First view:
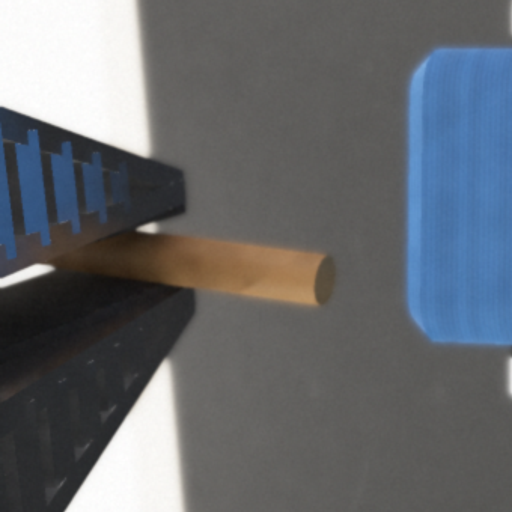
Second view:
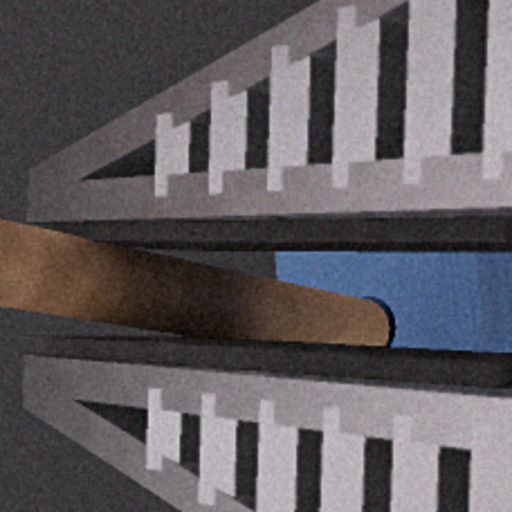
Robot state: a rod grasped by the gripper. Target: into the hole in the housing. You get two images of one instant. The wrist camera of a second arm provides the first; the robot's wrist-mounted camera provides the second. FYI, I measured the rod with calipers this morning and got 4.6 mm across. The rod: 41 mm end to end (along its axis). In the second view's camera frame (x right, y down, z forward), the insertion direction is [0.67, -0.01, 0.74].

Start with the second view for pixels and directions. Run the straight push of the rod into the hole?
Not yet. Tilt the rod's back end 6° down in the image, pivoting on its tip. Move the rod 4.9 mm farther from the camera. Then guide it straight in.
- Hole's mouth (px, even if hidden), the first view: [433, 269]
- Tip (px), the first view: [325, 280]
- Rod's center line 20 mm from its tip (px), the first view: [123, 252]
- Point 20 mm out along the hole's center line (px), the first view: [236, 263]
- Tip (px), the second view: [361, 331]
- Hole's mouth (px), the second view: [369, 327]
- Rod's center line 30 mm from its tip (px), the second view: [74, 277]
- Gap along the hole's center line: 8.6 mm
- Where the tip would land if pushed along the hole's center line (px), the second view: [423, 331]
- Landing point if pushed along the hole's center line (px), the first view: [416, 283]

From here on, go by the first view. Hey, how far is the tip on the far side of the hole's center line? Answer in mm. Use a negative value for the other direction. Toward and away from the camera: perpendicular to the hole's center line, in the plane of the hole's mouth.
-4.7

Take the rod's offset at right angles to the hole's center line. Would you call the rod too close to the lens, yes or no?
Yes
